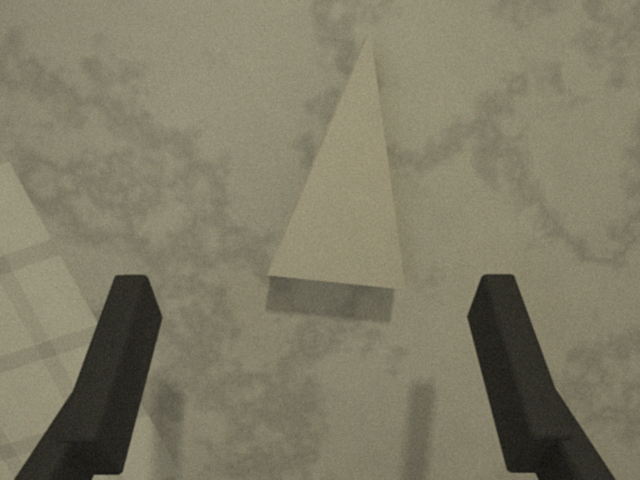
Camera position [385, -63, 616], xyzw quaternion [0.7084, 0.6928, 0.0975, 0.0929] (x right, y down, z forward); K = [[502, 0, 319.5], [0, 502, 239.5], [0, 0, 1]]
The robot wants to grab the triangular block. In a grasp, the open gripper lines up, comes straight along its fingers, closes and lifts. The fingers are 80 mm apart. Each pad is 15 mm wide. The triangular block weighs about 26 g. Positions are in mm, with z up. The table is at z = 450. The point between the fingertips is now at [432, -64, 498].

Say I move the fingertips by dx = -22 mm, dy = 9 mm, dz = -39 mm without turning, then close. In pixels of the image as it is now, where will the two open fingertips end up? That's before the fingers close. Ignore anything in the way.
[214, 185] and [468, 185]

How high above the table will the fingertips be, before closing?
9 mm

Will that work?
Yes.

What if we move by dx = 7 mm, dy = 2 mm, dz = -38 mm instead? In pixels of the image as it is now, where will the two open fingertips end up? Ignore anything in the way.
[198, 273] and [442, 272]

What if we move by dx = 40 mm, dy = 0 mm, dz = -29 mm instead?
[196, 376] and [439, 375]

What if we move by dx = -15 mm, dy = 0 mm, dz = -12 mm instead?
[163, 227] and [463, 226]

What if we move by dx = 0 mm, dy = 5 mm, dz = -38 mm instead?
[206, 252] and [452, 252]

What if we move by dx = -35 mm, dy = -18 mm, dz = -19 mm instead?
[95, 150] and [391, 150]
